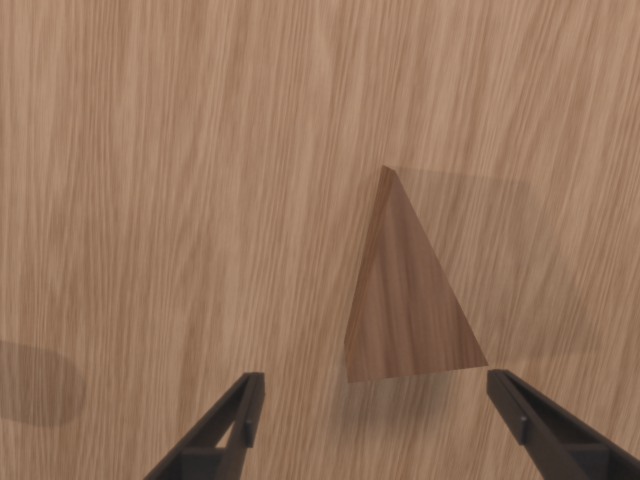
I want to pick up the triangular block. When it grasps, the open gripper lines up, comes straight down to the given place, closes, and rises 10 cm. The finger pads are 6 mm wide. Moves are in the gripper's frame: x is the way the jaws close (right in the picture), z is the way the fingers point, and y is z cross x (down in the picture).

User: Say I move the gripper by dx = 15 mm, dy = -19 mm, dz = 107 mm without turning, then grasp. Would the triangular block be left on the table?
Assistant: No

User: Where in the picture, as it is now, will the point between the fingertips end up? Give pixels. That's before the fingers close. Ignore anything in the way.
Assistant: (385, 220)

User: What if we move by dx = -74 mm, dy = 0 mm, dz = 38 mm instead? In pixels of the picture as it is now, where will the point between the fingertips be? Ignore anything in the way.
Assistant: (113, 325)
